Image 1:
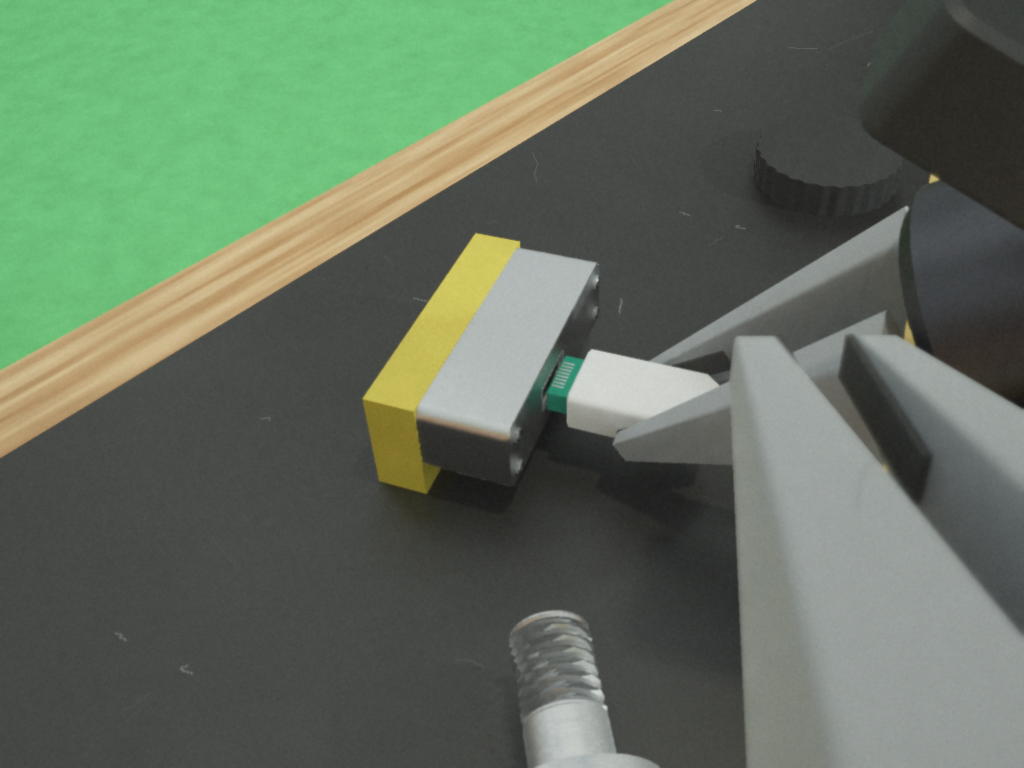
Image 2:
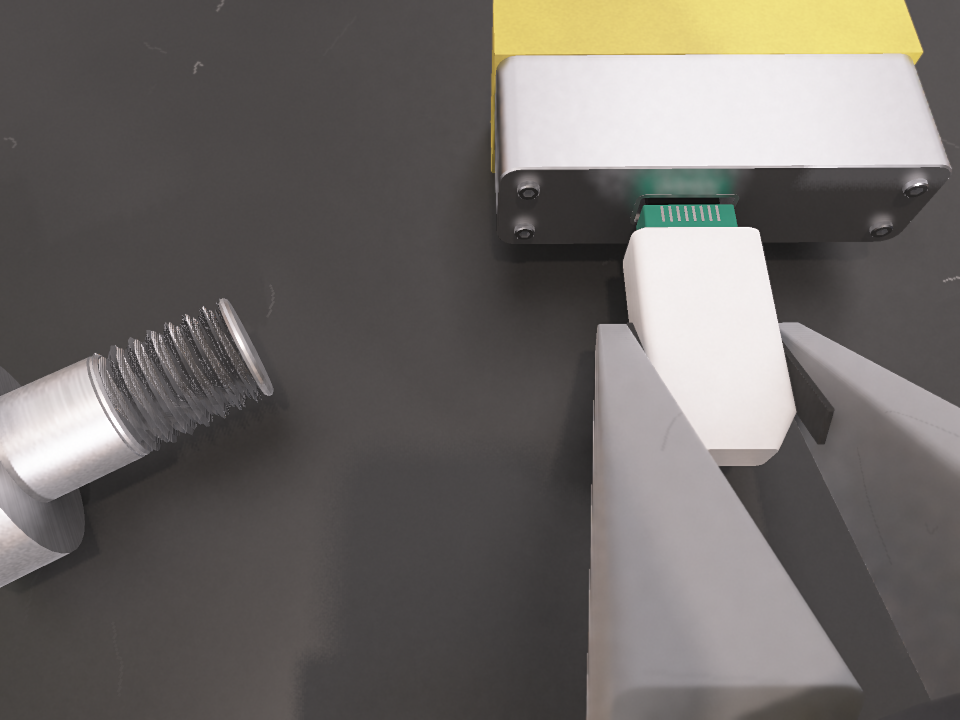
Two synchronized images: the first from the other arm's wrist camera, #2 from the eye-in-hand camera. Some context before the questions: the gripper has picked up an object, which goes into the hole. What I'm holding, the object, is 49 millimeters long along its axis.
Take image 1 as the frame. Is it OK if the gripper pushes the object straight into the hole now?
Yes. It's lined up and straight, so guide it straight in.
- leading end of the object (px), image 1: [556, 382]
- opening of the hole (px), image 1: [552, 380]
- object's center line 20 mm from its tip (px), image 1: [620, 396]
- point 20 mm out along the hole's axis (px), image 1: [617, 395]
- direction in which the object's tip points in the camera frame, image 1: [-0.93, -0.22, 0.29]
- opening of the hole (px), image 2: [683, 209]
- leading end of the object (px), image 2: [683, 215]
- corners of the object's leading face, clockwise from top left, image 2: [643, 204], [734, 203], [722, 226], [635, 226]
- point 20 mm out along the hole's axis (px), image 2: [697, 300]
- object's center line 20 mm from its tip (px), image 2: [697, 306]
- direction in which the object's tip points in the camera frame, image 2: [-0.01, -0.90, 0.43]
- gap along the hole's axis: 1 mm
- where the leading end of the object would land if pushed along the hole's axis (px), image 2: [683, 210]
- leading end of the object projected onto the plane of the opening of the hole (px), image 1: [552, 381]
